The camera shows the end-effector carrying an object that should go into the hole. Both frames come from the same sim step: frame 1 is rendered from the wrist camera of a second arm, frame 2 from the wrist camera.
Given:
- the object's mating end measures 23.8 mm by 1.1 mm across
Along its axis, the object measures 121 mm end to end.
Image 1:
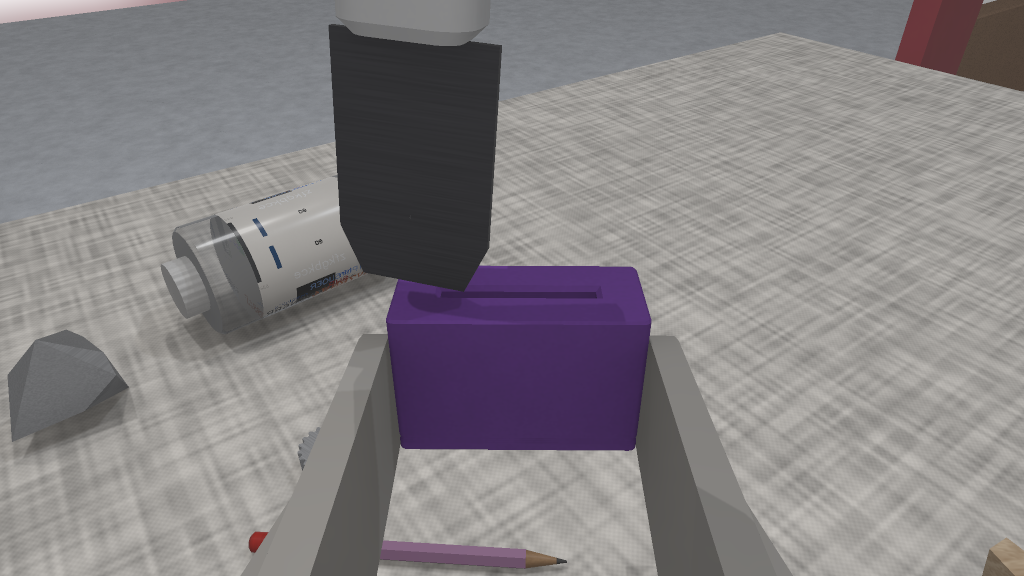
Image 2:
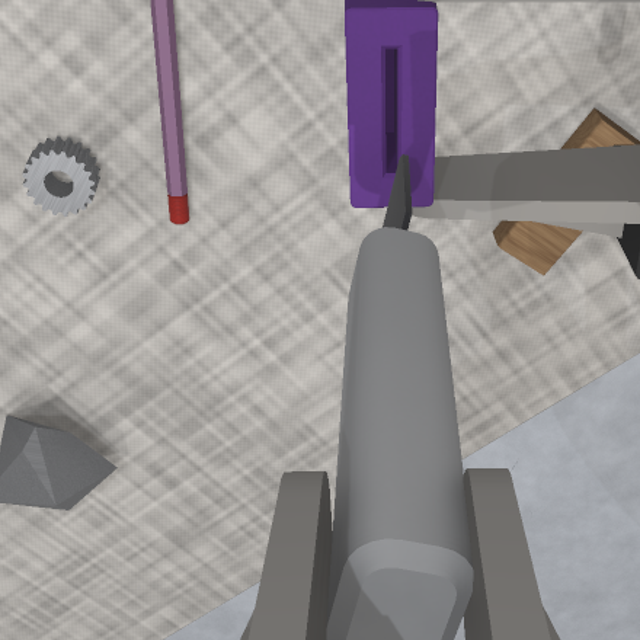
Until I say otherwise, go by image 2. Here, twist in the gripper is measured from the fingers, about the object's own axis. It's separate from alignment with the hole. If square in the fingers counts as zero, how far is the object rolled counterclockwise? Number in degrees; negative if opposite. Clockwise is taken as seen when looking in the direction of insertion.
-14
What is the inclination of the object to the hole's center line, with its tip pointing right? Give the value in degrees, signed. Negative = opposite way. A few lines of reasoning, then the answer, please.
Tip at x=391, y=197
50 mm back along its center line: x=393, y=308
If it were straight, that would be at x=399, y=328
The difference has a component of 4.9 px left
At about 6.07 px/mm, that's 4.9 / 6.07 = 0.8 mm
Its tail end leans asin(0.8 / 50) = 1° that way, so its tip points right
Answer: 1
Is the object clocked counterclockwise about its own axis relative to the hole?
No
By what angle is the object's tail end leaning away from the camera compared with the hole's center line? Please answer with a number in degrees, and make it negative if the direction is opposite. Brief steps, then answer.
If it were straight, the object would be seen about 25° from end-on
It's seen about 21° from end-on
Its tail end leans 25 - 21 = 4° toward the camera, so its tip points away from the camera
Answer: -4
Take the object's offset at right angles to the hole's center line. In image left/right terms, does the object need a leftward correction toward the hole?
No
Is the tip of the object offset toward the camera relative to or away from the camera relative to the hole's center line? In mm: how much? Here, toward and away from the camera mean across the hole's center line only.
Away, 16.7 mm
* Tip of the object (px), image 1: x=413, y=281
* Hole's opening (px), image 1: x=518, y=291
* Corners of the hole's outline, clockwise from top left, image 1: x=441, y=287, x=596, y=288, x=597, y=295, x=439, y=295
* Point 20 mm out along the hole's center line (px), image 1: x=519, y=173
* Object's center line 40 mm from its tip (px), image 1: x=413, y=12
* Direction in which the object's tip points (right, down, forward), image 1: [-0.07, 0.86, 0.50]
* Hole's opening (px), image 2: x=391, y=114
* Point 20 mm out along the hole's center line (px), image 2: x=394, y=155
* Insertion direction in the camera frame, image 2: [-0.02, -0.61, 0.79]
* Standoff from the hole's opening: 1.7 mm
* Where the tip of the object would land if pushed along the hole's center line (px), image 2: x=391, y=193
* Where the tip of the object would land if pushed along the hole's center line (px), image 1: x=414, y=290
